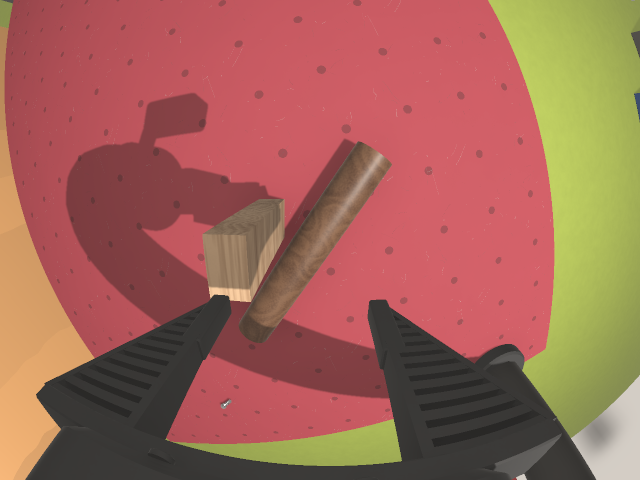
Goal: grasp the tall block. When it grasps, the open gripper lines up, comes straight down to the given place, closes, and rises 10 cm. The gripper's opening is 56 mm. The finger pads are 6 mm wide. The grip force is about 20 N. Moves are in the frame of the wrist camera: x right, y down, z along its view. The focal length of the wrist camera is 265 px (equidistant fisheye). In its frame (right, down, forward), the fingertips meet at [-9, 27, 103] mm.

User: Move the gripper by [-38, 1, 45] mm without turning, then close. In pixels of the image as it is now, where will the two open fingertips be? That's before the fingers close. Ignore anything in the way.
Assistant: [197, 284] and [286, 289]

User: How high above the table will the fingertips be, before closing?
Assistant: 93 mm

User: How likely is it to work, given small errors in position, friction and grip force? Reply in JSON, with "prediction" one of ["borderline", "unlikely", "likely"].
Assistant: {"prediction": "borderline"}
